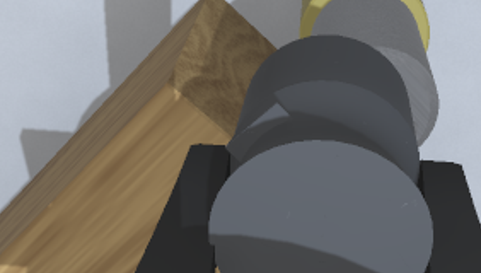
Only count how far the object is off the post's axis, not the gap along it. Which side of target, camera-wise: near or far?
Near.
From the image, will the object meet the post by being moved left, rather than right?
No
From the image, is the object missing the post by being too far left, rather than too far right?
Yes
